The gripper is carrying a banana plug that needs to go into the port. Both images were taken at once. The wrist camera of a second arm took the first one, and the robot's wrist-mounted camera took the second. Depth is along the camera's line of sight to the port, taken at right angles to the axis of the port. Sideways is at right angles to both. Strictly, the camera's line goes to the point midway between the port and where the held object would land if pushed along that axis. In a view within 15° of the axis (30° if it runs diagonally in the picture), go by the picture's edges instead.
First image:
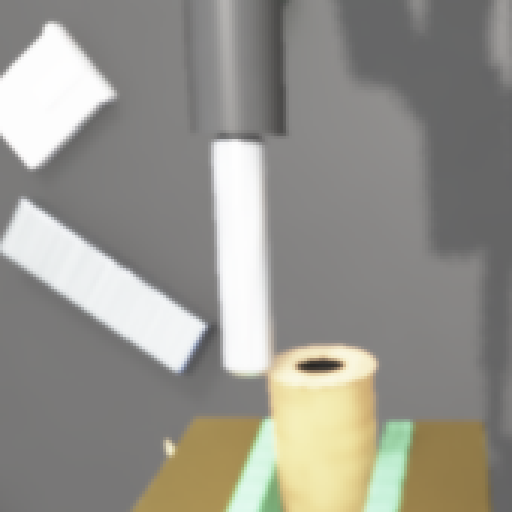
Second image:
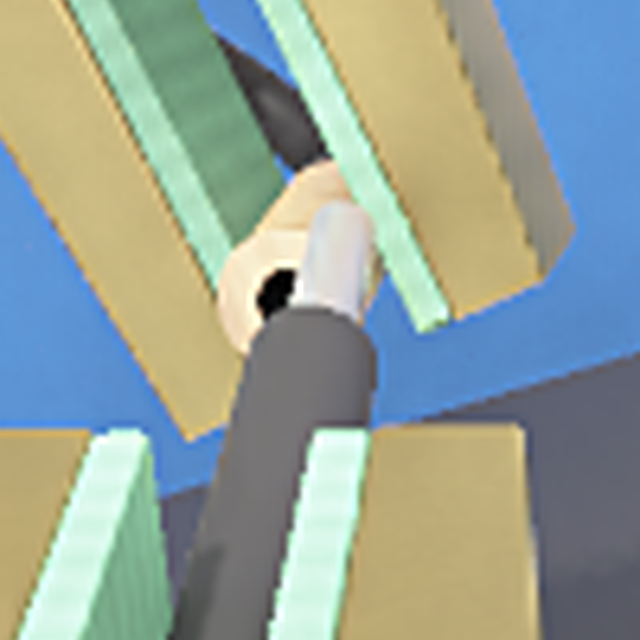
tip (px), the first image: (250, 372)
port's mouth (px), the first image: (320, 366)
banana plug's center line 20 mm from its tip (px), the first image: (237, 104)
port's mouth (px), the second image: (291, 302)
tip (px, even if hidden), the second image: (344, 228)
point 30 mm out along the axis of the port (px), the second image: (188, 471)
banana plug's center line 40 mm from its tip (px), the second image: (263, 578)
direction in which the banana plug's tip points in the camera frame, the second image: [0.02, -0.57, 0.82]
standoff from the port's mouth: 0.4 mm
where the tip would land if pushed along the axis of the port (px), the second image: (345, 227)
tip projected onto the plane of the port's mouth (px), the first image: (250, 377)
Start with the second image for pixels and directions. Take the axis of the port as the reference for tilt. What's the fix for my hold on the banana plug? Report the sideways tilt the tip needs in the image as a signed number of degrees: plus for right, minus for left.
7°
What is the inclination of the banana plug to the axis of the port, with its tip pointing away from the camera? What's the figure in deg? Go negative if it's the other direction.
-6
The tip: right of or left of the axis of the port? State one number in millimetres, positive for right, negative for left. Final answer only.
0.4
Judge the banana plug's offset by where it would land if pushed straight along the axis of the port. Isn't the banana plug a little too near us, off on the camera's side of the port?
Yes
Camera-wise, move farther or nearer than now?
Farther
